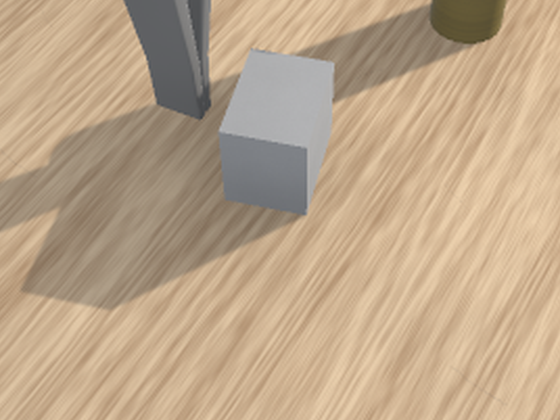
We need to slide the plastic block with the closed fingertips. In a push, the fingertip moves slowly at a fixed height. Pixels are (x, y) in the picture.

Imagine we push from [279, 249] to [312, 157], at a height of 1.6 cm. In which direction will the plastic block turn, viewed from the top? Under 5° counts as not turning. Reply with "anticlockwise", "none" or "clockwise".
anticlockwise
